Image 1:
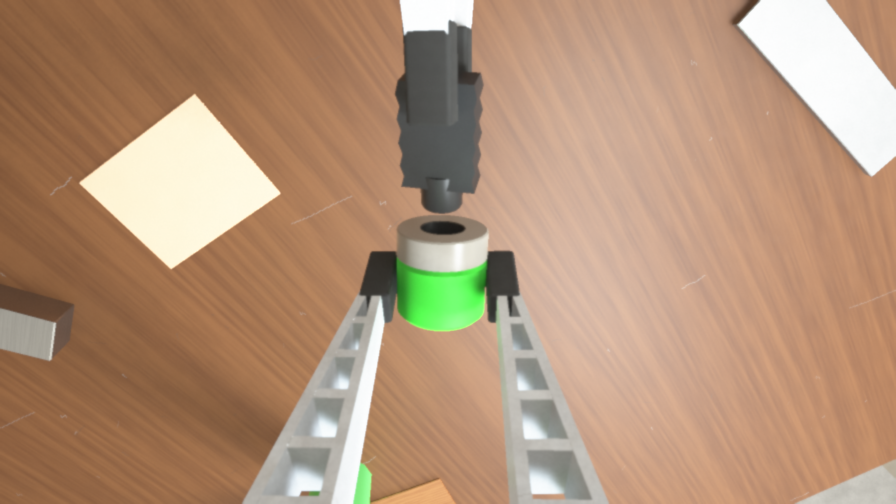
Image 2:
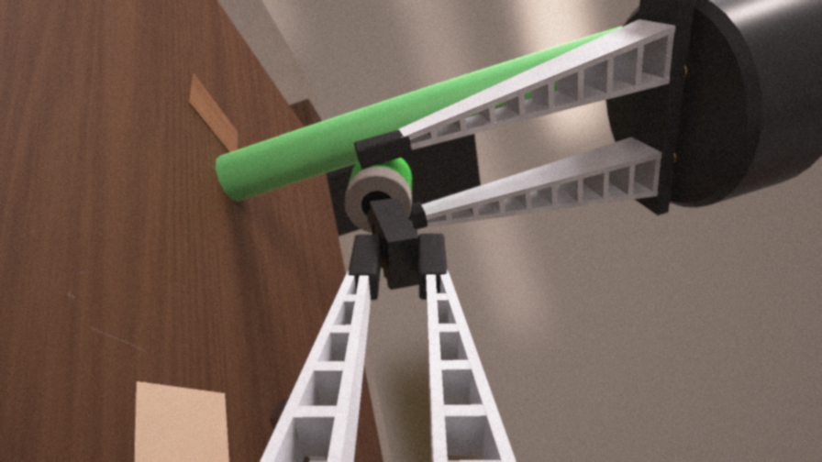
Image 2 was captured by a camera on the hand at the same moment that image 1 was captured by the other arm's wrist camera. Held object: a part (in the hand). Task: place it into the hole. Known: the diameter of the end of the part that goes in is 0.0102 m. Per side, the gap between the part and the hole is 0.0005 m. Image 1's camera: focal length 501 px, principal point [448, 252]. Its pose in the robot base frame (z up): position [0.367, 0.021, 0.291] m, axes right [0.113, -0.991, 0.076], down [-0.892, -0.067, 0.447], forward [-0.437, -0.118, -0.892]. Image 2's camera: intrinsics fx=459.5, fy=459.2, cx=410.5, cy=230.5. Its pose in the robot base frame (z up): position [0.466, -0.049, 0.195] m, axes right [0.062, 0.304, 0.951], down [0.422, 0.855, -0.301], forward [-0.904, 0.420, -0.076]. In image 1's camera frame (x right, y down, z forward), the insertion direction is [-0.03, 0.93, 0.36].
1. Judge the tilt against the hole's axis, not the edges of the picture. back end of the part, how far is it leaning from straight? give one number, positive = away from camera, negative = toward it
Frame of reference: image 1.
-15°
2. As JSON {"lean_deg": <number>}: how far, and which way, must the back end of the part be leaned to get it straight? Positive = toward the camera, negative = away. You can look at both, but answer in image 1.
{"lean_deg": -15}
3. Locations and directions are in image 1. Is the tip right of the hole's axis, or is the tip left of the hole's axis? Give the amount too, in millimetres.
0.4 mm left
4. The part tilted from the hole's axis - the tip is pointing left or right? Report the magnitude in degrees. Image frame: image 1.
2 deg right
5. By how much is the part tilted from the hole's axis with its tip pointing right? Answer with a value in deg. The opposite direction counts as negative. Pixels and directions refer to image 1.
2
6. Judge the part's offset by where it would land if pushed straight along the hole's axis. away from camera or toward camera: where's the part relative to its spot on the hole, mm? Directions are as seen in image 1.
toward camera, 1.7 mm
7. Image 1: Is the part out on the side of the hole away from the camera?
No
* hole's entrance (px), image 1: [442, 227]
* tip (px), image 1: [441, 203]
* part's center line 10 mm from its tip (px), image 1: [441, 166]
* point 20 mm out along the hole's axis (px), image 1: [445, 148]
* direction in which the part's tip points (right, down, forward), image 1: [0.01, 0.81, 0.59]
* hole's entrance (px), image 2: [377, 205]
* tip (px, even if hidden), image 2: [381, 215]
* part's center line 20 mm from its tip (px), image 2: [395, 244]
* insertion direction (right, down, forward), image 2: [0.01, -0.51, 0.86]
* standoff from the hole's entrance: 6.8 mm
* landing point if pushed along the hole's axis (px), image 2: [382, 205]
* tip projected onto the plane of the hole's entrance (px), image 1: [441, 229]
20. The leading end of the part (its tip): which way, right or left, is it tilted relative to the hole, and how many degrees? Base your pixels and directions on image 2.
Left, 15°
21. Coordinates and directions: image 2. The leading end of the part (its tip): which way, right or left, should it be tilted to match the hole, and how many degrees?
Right, 15°
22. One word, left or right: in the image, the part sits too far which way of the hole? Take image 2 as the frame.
right
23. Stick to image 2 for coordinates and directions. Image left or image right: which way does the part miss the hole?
Image right
